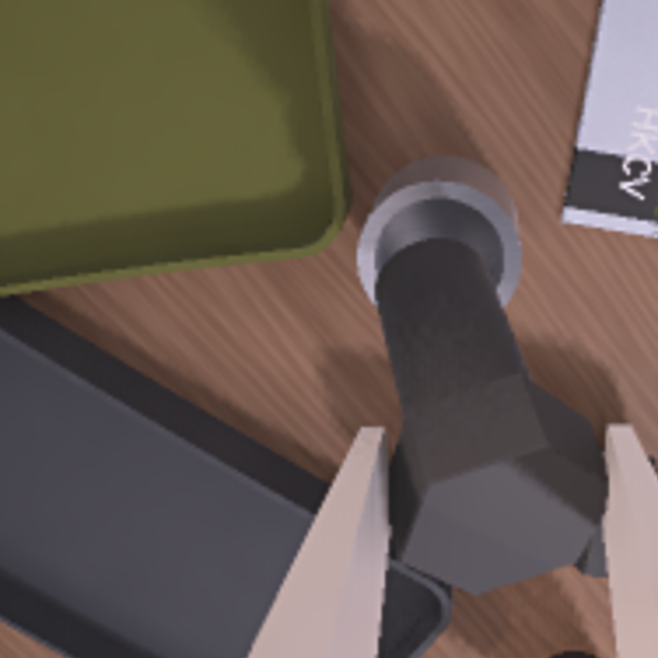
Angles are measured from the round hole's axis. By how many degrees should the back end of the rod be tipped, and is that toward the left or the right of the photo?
16.0°, toward the left.
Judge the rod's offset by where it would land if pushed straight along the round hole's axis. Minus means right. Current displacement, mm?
1 mm
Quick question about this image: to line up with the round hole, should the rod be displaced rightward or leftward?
It should be displaced rightward.
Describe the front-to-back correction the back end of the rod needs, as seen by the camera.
Leaning toward the camera
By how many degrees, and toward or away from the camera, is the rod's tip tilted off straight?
14.1 degrees, toward the camera.
